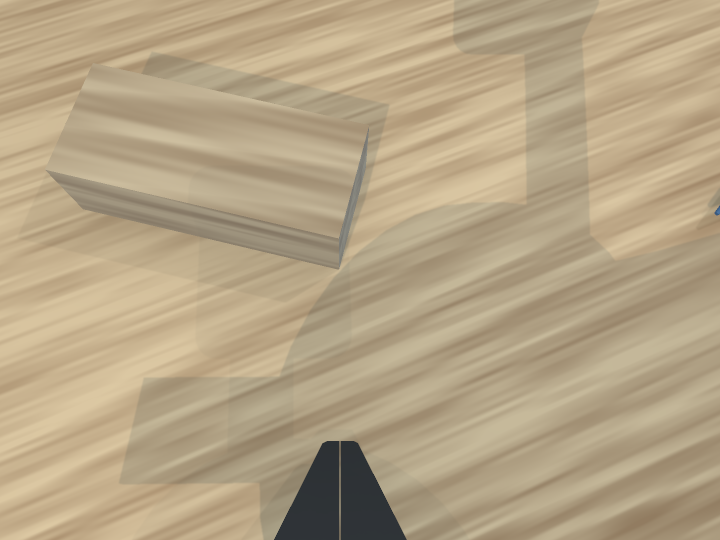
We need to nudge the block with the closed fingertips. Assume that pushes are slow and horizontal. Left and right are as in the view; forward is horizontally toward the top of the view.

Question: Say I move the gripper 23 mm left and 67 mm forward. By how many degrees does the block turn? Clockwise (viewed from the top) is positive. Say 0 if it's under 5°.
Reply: -23

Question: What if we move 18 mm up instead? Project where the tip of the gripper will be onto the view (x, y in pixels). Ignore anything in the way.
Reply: (340, 443)
